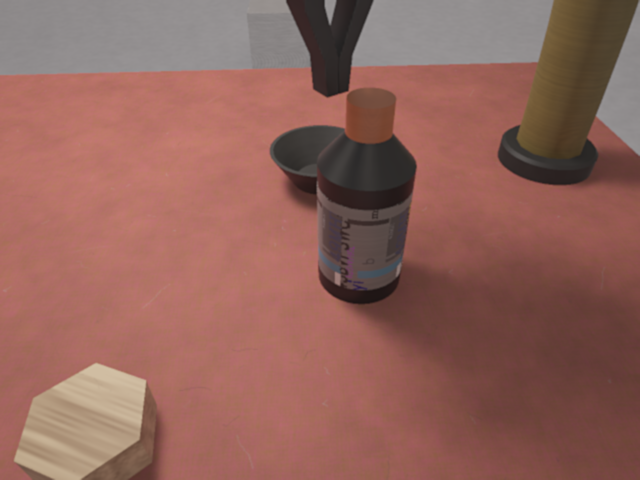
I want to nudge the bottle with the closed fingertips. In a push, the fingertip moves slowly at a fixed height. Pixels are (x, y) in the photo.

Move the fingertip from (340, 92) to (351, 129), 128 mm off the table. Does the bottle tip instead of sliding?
Yes.
